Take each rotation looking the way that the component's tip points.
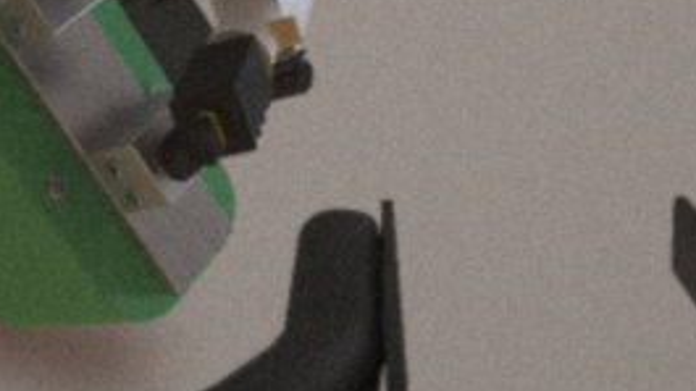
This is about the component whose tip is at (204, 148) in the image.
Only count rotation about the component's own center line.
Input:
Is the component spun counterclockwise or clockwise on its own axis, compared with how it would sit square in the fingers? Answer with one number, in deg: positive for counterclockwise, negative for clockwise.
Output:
13
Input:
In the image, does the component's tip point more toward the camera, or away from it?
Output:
toward
